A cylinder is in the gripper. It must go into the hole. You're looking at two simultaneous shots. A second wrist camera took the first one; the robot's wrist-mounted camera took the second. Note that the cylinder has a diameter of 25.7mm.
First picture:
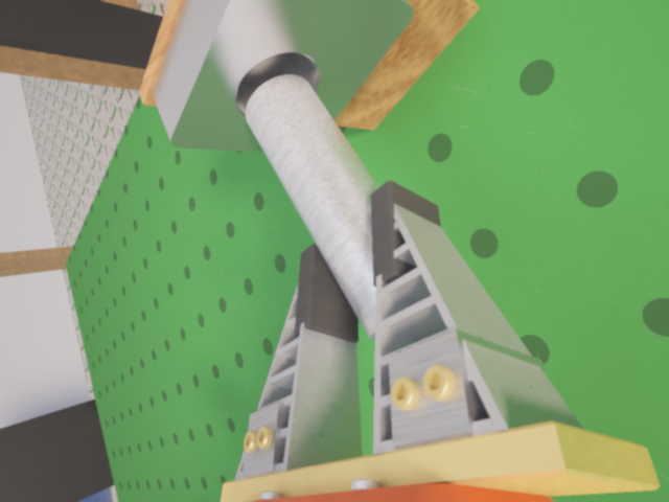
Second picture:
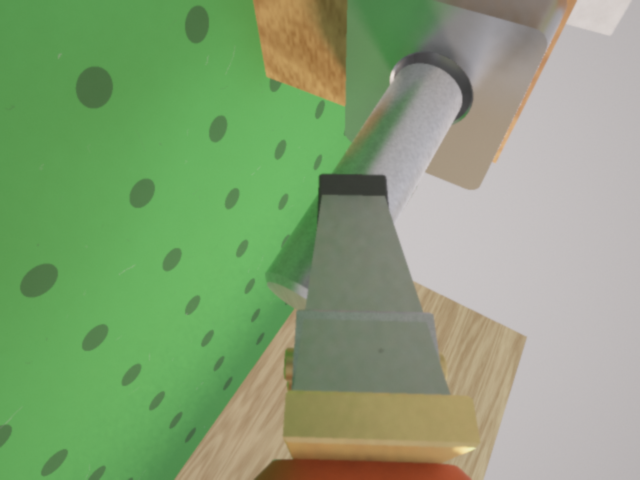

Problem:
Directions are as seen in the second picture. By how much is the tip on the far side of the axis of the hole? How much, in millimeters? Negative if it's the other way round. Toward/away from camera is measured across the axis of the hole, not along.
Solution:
-3
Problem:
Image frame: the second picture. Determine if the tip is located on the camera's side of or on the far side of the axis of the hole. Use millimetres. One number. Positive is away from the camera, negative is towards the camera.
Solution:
-3
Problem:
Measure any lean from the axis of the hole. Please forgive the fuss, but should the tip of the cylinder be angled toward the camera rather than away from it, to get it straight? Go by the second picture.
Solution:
No
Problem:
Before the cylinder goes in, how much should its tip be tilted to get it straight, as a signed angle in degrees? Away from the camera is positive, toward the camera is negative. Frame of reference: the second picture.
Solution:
+5°
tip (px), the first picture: (277, 101)
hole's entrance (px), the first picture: (278, 90)
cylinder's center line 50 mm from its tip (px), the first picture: (344, 210)
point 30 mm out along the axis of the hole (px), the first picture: (313, 156)
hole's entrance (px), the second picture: (429, 92)
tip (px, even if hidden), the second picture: (429, 90)
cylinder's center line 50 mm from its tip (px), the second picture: (364, 195)
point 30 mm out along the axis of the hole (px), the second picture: (394, 145)
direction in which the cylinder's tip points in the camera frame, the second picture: [0.51, -0.79, 0.34]
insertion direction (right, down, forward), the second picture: [0.51, -0.75, 0.42]
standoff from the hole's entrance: 3 mm
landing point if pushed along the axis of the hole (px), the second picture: (432, 85)
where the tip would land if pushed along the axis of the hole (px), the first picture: (274, 96)
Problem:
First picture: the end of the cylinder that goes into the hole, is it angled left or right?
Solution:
left
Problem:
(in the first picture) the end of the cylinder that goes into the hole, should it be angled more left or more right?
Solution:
right
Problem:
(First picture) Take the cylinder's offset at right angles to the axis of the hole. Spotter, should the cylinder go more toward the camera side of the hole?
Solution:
Yes
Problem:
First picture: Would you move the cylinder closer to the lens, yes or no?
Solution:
Yes
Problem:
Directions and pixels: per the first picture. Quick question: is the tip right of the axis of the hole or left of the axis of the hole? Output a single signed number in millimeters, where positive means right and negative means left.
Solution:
-2
